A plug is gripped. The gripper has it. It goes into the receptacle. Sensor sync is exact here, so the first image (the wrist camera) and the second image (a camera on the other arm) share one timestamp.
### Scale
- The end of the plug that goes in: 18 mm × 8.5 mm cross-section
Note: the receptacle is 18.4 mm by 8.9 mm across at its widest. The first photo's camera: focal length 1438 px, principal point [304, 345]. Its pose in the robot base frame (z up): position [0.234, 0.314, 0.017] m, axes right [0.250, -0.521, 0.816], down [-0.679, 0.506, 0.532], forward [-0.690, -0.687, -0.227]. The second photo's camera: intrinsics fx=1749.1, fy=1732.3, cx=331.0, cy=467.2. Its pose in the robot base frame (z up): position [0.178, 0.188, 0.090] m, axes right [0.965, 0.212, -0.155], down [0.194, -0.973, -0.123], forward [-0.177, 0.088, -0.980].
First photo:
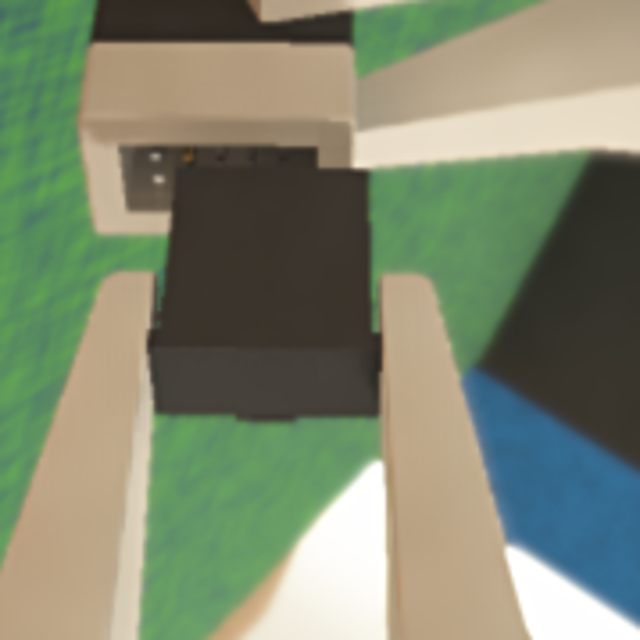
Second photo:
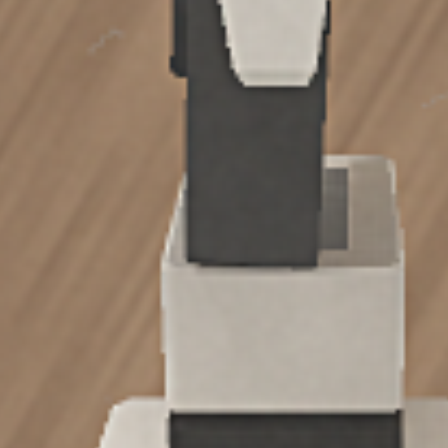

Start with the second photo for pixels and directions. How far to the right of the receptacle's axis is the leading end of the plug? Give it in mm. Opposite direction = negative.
-2
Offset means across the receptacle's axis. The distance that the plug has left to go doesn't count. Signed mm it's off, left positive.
2 mm
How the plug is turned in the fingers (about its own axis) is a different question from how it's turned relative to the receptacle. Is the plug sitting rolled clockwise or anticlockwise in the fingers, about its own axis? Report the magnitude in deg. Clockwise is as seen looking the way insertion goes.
0.0 deg
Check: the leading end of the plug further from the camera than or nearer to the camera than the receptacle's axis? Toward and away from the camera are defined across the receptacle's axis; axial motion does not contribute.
nearer
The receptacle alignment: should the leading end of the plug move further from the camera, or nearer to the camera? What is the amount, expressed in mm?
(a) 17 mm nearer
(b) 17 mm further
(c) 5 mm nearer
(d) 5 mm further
d
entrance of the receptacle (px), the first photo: [219, 180]
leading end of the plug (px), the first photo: [273, 198]
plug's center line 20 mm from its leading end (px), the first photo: [266, 355]
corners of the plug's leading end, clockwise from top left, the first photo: [176, 163], [369, 165], [366, 232], [181, 229]
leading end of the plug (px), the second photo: [256, 223]
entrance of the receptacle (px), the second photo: [286, 206]
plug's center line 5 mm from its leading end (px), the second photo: [258, 152]
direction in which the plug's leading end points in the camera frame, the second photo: [-0.05, 0.90, 0.44]
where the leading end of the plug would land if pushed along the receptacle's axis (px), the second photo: [256, 229]
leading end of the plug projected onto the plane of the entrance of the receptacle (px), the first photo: [273, 195]
